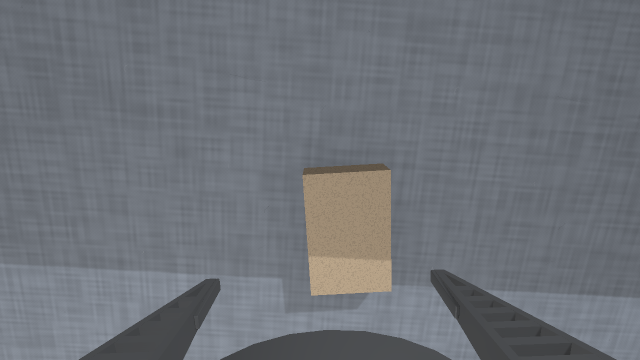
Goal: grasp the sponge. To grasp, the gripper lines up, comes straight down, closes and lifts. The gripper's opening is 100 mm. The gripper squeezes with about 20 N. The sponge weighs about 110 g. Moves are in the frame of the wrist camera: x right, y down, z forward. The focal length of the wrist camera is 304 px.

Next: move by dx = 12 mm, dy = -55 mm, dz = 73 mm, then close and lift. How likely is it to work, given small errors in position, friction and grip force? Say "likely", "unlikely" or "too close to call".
too close to call

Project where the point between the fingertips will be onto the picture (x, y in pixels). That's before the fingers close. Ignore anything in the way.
(340, 169)

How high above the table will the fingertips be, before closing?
9 mm

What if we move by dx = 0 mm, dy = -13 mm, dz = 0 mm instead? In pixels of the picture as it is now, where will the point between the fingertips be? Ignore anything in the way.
(325, 252)

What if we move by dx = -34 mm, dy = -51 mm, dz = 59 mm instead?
(273, 174)

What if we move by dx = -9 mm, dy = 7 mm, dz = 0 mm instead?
(305, 293)

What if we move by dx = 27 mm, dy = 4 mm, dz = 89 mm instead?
(358, 247)

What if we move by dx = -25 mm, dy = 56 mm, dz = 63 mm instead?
(286, 331)

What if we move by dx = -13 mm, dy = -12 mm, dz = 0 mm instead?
(298, 254)

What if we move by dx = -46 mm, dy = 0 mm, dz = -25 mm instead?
(209, 300)
